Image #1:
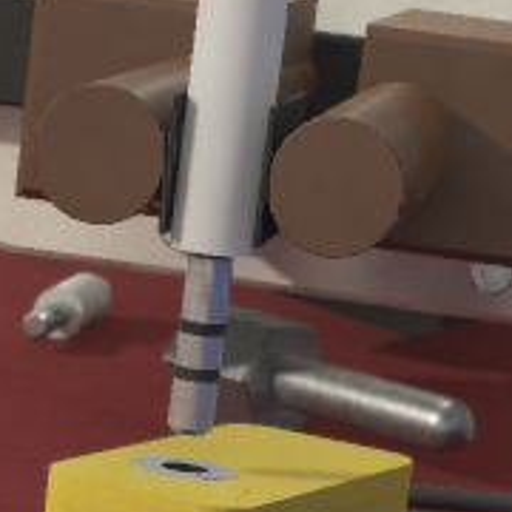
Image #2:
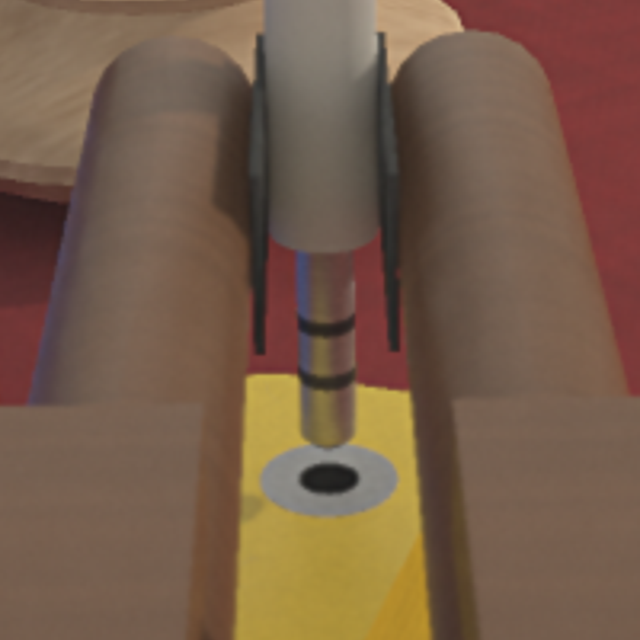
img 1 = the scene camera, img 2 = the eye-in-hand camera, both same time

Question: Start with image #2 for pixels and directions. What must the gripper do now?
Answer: It's lined up and straight, so slide it straight in.
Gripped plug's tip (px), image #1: (189, 432)
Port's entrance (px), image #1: (185, 468)
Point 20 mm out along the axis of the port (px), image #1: (218, 206)
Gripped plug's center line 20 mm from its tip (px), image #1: (222, 169)
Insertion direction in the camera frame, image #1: [-0.12, 0.94, 0.32]
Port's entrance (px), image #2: (329, 479)
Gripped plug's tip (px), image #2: (328, 438)
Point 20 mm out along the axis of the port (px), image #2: (322, 178)
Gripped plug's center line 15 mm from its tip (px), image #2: (324, 213)
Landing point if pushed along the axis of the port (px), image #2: (329, 479)
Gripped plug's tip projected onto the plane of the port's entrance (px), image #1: (184, 468)
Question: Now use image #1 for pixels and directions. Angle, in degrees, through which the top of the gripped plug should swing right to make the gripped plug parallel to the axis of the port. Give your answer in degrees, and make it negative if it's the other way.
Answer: 0.1
